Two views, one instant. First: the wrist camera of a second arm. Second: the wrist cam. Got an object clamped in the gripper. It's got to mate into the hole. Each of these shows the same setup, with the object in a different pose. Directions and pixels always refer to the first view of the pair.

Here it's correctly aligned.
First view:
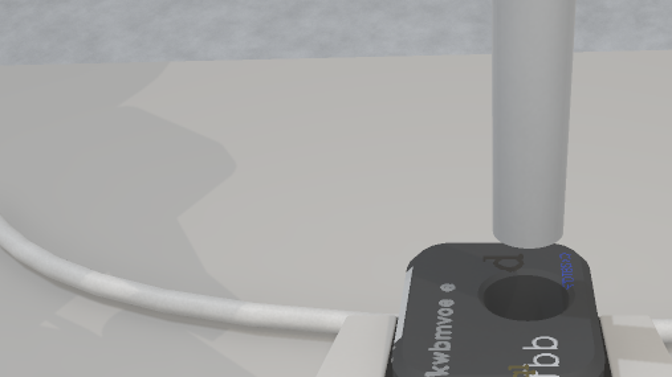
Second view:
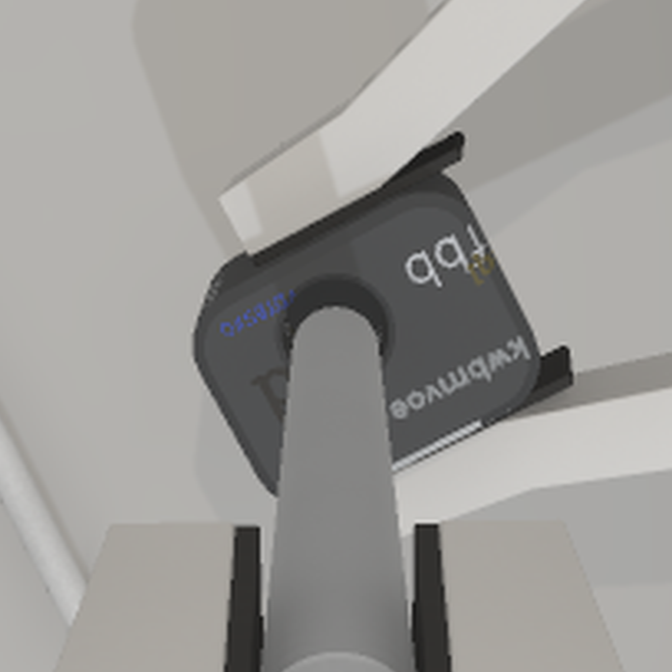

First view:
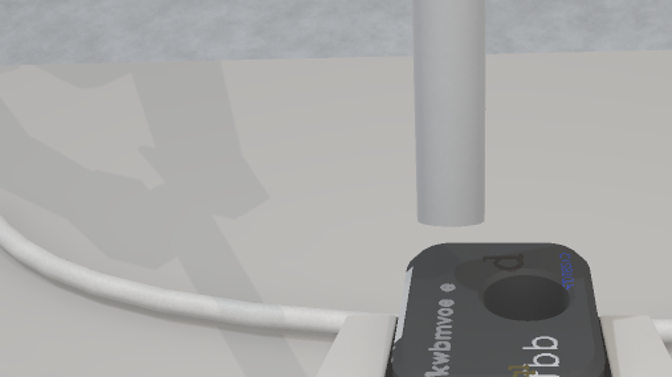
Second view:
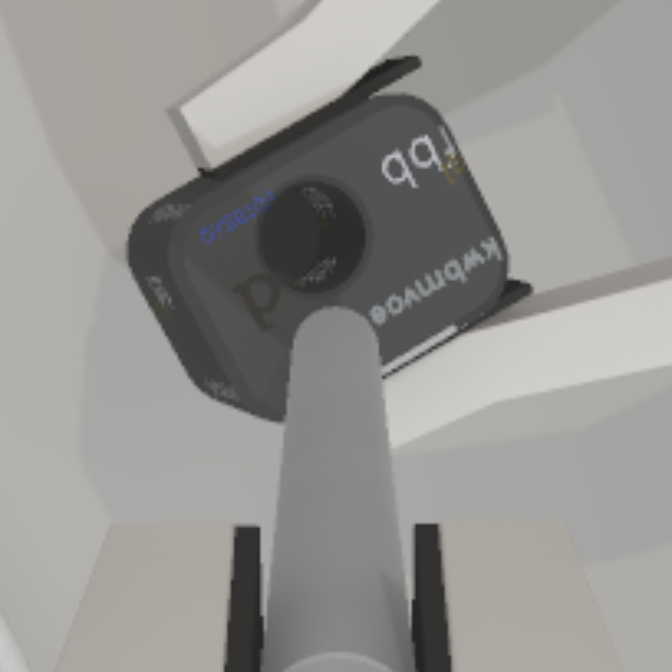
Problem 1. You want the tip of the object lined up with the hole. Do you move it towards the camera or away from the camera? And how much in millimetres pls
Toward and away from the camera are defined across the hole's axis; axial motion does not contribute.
7.0 mm towards
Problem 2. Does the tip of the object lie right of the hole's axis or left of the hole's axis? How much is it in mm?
12.7 mm left

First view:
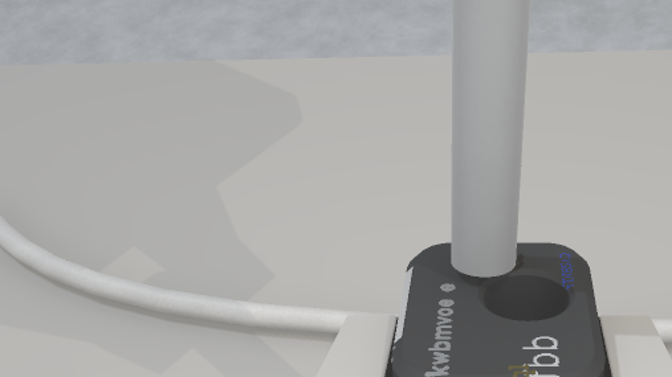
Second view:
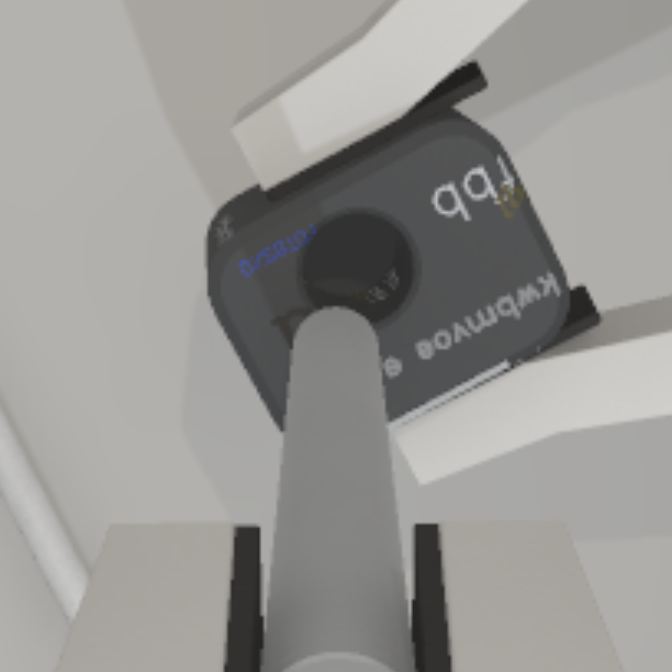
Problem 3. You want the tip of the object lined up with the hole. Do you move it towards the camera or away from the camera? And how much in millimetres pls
7.4 mm towards
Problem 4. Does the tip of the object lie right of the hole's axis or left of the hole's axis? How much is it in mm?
7.5 mm left
